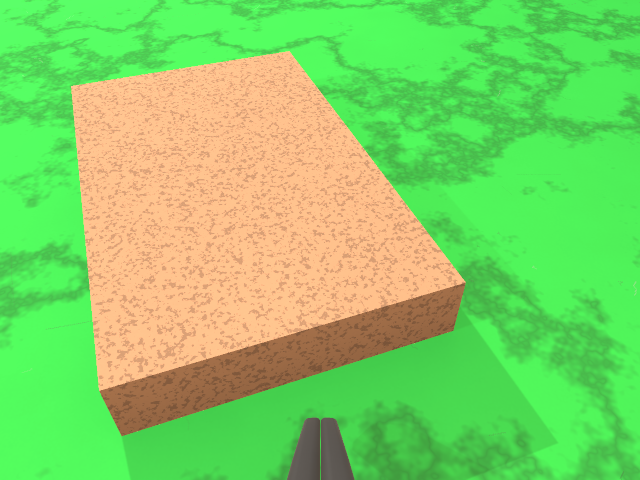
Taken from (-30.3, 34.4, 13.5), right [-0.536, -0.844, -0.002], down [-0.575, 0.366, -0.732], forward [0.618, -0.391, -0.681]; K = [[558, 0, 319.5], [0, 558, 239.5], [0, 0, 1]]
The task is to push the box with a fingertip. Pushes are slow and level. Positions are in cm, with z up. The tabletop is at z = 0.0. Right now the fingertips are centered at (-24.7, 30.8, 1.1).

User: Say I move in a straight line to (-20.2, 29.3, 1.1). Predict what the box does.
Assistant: It slides along with almost no turn.

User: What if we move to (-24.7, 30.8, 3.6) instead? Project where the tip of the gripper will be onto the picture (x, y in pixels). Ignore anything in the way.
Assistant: (320, 369)

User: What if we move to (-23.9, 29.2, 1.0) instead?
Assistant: (358, 375)

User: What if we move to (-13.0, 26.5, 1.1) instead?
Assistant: (254, 145)
